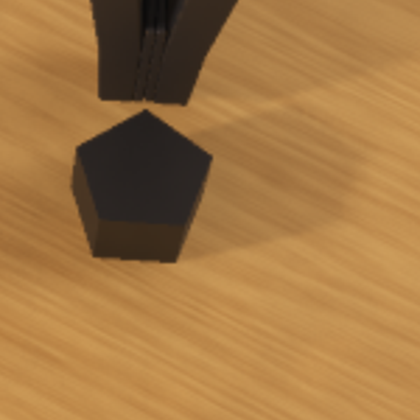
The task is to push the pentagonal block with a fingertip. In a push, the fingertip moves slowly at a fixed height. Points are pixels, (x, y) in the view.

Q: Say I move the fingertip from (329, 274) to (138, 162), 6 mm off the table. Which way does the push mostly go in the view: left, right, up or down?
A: left

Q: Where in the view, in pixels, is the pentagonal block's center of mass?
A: (140, 190)

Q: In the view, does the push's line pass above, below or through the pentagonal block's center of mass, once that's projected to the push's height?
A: Above it

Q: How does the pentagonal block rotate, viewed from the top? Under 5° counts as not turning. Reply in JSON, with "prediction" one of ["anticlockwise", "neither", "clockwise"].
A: {"prediction": "anticlockwise"}
